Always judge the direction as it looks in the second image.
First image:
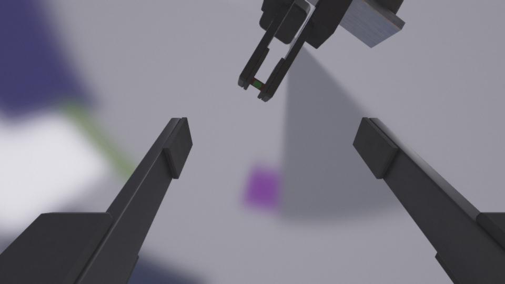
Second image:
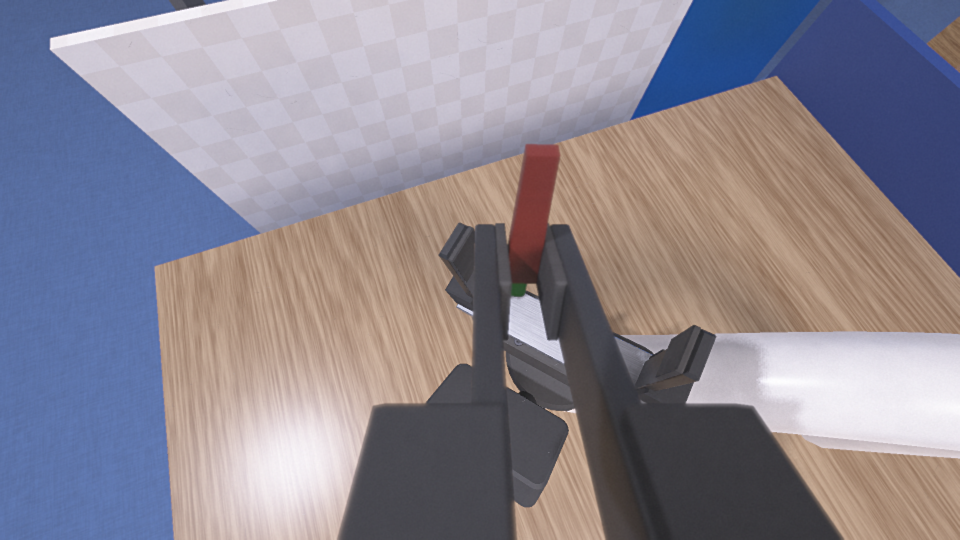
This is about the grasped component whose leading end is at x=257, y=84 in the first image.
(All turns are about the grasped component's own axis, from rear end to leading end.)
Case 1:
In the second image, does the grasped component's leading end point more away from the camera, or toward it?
Away

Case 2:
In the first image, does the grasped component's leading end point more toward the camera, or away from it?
Toward
